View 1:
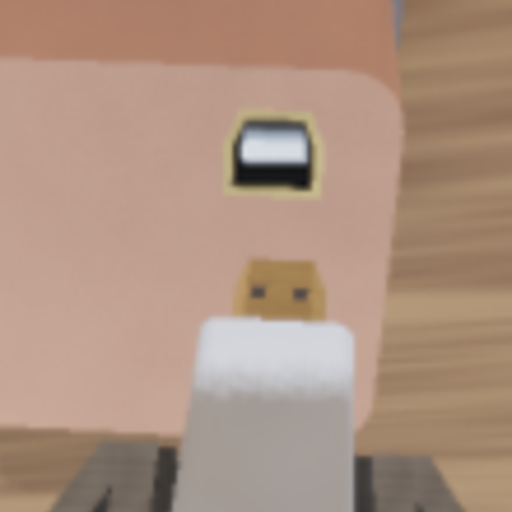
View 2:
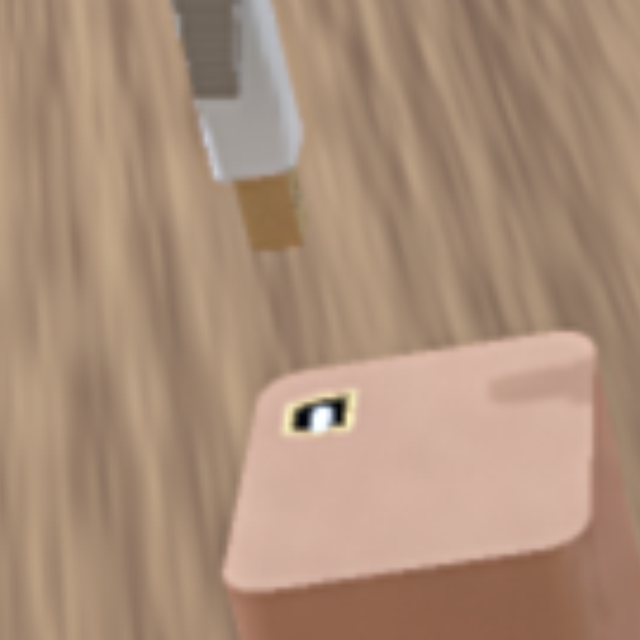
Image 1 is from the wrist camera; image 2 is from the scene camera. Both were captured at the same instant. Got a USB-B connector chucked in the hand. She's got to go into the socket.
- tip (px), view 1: [280, 294]
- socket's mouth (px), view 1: [273, 154]
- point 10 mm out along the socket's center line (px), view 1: [270, 201]
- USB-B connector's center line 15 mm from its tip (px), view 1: [272, 395]
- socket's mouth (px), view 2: [319, 414]
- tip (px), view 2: [279, 237]
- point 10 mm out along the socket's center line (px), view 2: [303, 350]
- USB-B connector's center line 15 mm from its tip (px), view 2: [254, 138]
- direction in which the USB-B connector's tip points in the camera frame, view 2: [0.21, 0.91, 0.37]
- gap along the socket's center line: 0.0265 m
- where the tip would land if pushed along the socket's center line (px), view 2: [322, 409]
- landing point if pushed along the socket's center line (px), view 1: [287, 157]
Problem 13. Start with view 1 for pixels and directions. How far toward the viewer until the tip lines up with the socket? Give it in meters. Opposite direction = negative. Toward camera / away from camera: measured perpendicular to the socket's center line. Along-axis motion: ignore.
0.0002
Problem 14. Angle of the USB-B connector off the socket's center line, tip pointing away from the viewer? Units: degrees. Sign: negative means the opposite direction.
0
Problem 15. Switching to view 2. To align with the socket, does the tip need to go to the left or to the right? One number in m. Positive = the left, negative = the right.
0.0006
